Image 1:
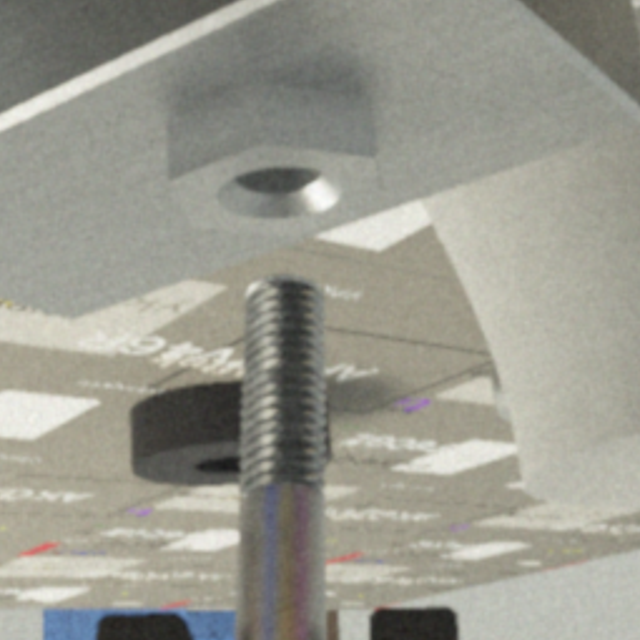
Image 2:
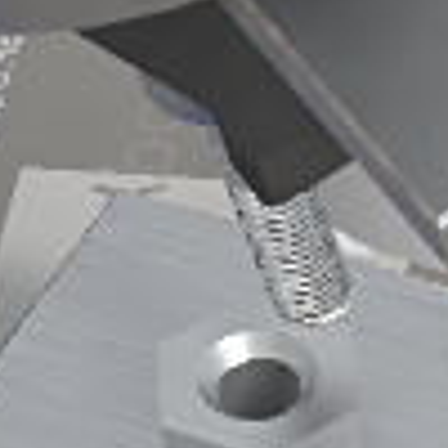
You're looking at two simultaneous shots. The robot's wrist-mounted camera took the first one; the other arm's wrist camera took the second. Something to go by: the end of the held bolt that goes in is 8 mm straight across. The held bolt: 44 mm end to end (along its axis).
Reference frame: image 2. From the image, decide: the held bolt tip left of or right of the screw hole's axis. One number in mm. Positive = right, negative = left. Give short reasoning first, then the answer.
Leading end at (312, 295), screw hole at (257, 375)
Gap along the axis ≈ 7.8 mm
Pushed straight in, it lands at (317, 351)
Its miss has a component of 61.7 px right
Scale that way ≈ 10.34 px/mm
Offset = 61.7 / 10.34 = 6.0 mm
Answer: 6.0

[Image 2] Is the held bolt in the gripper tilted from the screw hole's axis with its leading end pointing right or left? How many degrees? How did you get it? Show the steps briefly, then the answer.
Leading end at (312, 295)
10 mm back along its center line: (290, 234)
If it were straight, that would be at (306, 220)
The difference has a component of 17.3 px left
At about 10.71 px/mm, that's 17.3 / 10.71 = 1.6 mm
Its rear end leans asin(1.6 / 10) = 9° that way, so its leading end points right
Answer: right, 9°

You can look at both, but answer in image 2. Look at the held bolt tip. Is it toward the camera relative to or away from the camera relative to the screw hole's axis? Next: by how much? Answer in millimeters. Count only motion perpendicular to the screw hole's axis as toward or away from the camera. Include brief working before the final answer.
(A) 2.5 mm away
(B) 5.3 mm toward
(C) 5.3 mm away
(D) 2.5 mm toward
Image 2: leading end at (312, 295), screw hole at (257, 375)
Image 1: leading end at (285, 293), screw hole at (279, 193)
Let g be the gap along the axis, d the offset away from image 2's camera, and s the offset to the right in image 2
s ≈ 6.0 mm
In image 2 it looks 7.1 mm out along the axis: 0.69 g + 0.73 d - 0.01 s = 7.1
In image 1 it looks -0.1 mm across the axis (right is positive): 0.91 d - 0.4 s = -0.1
Solving: g = 7.7 mm, d = 2.5 mm
Answer: A

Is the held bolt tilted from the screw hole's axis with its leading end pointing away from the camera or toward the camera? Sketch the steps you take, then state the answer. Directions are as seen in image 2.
If it were straight, the held bolt would be seen about 45° from end-on
It's seen about 37° from end-on
Its rear end leans 45 - 37 = 8° toward the camera, so its leading end points away from the camera
Answer: away
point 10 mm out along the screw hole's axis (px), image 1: (286, 292)
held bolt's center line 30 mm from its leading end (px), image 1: (281, 588)
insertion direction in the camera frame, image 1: [-0.08, -0.95, 0.31]
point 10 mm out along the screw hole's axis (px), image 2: (250, 303)
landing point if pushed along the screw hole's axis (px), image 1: (280, 220)
